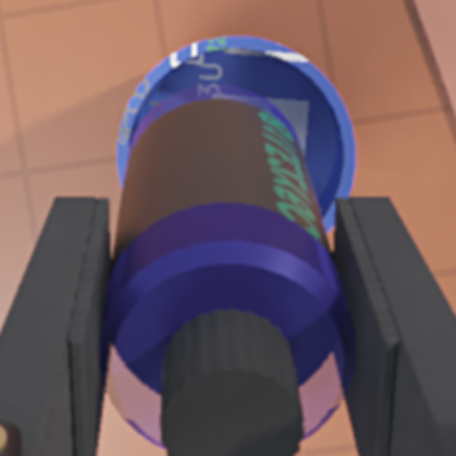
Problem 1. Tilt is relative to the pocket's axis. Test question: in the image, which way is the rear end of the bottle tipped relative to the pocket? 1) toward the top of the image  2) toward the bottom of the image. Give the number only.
2
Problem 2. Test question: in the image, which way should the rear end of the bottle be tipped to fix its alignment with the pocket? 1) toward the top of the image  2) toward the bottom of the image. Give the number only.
1
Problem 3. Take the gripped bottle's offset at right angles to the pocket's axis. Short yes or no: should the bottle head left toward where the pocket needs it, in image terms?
No
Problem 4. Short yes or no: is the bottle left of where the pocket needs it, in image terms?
Yes
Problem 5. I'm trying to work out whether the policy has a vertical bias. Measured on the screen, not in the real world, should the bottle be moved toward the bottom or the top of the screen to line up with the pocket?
Top
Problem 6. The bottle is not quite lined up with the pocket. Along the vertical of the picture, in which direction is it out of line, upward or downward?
Downward
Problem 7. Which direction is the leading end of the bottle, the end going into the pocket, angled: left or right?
left
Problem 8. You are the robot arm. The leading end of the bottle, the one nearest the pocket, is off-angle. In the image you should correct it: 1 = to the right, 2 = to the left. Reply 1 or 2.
1
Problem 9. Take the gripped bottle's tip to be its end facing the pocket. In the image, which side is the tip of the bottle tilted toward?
Left
